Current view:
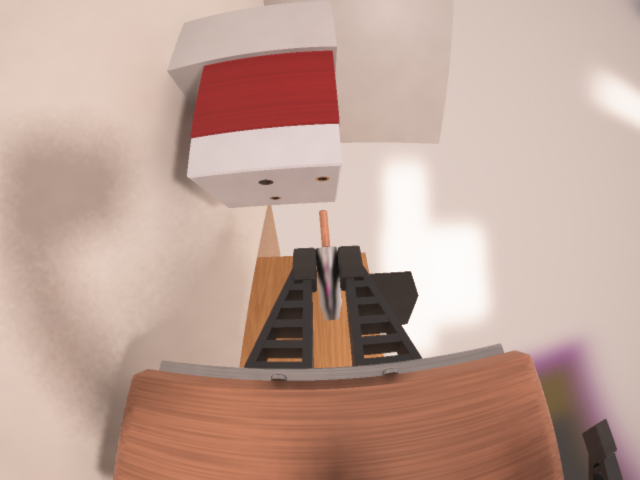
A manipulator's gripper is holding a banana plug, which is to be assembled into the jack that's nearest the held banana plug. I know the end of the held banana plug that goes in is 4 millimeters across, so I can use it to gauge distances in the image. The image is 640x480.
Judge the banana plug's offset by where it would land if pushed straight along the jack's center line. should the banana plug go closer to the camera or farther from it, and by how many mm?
closer to the camera, 3.4 mm

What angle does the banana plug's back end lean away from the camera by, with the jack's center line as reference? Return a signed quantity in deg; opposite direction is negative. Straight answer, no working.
1

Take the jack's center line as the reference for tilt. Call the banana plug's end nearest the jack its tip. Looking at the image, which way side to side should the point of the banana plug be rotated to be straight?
Right

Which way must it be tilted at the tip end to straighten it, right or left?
right
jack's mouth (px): x=322, y=178
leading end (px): x=323, y=210
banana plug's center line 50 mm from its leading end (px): x=331, y=315
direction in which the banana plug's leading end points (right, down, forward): [-0.08, -0.99, 0.12]
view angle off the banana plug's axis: 77°

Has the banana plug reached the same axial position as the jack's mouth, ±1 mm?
no
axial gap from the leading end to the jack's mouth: 1.49 cm
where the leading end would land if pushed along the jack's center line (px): x=321, y=181
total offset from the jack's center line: 0.34 cm
